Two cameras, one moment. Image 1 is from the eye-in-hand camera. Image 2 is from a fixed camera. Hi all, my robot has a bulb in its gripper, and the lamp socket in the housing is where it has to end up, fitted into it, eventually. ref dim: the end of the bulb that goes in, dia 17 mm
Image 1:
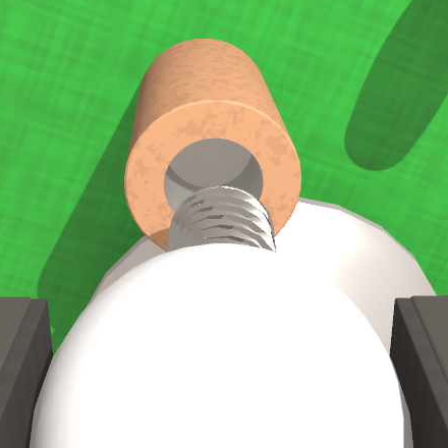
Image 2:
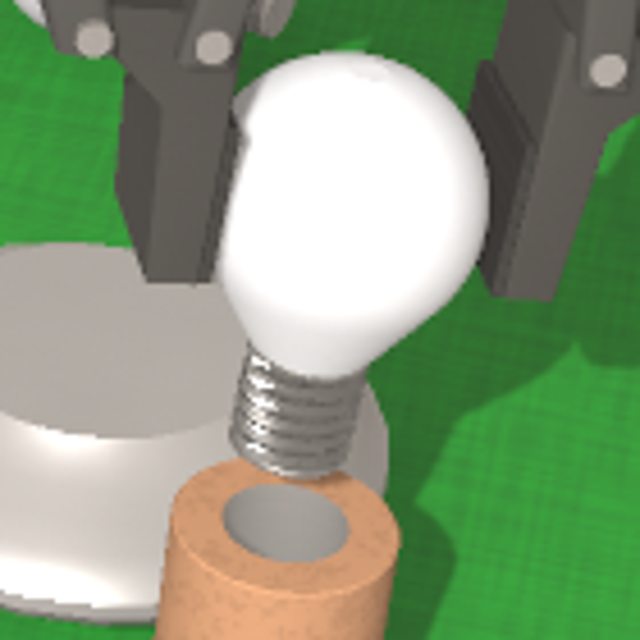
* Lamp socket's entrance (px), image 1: (213, 184)
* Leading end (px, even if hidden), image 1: (221, 229)
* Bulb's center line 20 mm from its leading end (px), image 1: (221, 311)
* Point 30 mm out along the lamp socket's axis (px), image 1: (226, 285)
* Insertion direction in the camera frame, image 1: [-0.07, -0.26, 0.96]
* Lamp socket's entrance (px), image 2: (285, 522)
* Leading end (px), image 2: (287, 446)
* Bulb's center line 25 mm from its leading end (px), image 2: (321, 290)
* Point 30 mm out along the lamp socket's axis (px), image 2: (313, 343)
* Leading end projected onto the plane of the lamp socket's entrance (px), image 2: (277, 512)
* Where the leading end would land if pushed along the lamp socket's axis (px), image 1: (217, 197)
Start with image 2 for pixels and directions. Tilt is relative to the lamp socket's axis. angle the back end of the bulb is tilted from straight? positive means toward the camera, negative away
-3.1°
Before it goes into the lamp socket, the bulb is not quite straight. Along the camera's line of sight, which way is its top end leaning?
Away from the camera
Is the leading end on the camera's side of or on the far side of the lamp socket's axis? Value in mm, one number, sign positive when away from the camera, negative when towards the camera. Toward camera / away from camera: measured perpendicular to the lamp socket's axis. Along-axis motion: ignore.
2.2
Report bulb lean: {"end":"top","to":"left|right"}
{"end":"top","to":"right"}
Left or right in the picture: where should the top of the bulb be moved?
Left
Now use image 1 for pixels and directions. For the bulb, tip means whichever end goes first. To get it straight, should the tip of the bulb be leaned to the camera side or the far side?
Lean it 1.6° to the far side.
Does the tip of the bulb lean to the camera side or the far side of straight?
It leans to the camera side, by 1.6°.
